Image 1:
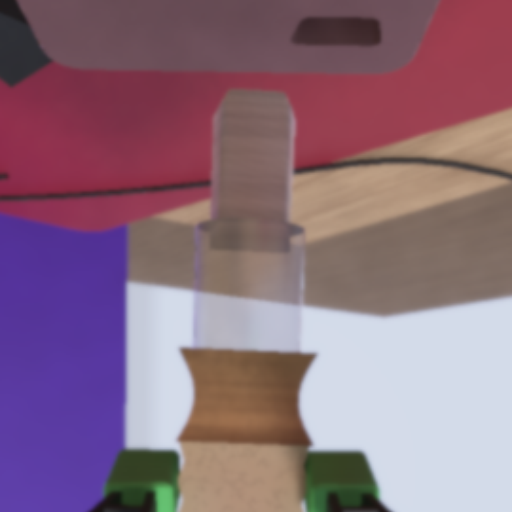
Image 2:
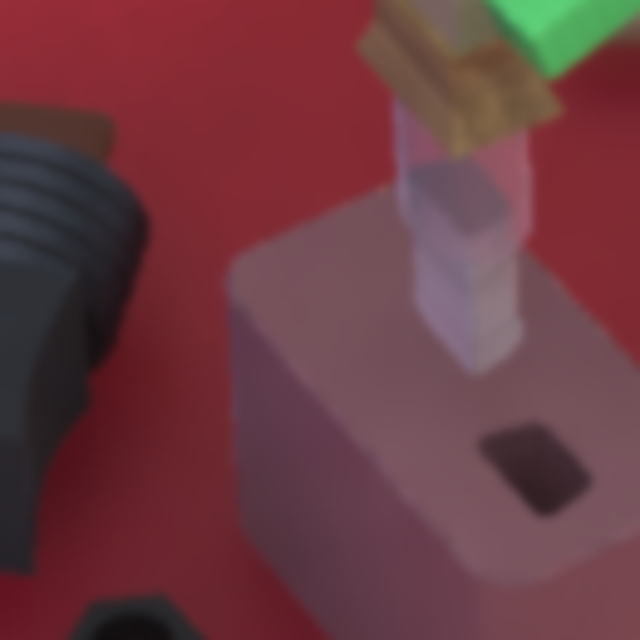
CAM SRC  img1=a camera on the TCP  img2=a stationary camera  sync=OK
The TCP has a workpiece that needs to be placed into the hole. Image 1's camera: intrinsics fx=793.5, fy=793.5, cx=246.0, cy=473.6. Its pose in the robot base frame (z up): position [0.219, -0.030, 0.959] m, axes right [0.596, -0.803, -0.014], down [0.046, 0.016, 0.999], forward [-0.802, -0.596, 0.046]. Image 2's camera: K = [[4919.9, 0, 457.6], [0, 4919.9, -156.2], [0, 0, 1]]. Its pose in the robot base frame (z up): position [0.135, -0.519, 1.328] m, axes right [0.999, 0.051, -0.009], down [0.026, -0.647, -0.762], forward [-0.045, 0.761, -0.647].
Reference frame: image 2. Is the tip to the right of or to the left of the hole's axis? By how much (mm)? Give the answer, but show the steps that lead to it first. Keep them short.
Tip at (471, 338), hole at (537, 466)
Gap along the axis ≈ 10.6 mm
Pushed straight in, it lands at (472, 400)
Its miss has a component of 65.2 px to the left
Scale that way ≈ 8.34 px/mm
Offset = 65.2 / 8.34 = 7.8 mm
Final answer: left, 7.8 mm
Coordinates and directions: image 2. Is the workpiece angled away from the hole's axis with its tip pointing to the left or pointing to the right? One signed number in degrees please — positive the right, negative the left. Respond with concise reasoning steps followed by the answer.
Tip at (471, 338)
50 mm back along its center line: (455, 27)
If it were straight, that would be at (468, 29)
The difference has a component of 13.2 px to the left
At about 8.87 px/mm, that's 13.2 / 8.87 = 1.5 mm
Its tail end leans asin(1.5 / 50) = 2° that way, so its tip points to the right
Final answer: 2
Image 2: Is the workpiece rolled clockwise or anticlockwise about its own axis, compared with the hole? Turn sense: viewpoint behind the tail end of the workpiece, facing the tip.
clockwise
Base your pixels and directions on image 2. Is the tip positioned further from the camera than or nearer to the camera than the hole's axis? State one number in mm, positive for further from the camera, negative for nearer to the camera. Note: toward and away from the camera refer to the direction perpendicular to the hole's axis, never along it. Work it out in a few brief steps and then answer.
Image 2: tip at (471, 338), hole at (537, 466)
Image 1: tip at (256, 98), hole at (337, 31)
Let g be the gap along the axis, d the offset away from image 2's camera, and s the offset to the right in image 2
s ≈ -7.8 mm
In image 2 it looks 15.1 mm out along the axis: 0.67 g + 0.74 d + 0.01 s = 15.1
In image 1 it looks 9.1 mm out along the axis: 0.9 g - 0.29 d - 0.34 s = 9.1
Solving: g = 10.7 mm, d = 10.9 mm
Final answer: 10.9
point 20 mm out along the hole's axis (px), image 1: (335, 155)
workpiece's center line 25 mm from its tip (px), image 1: (250, 251)
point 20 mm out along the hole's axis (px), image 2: (538, 349)
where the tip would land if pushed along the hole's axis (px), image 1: (257, 32)
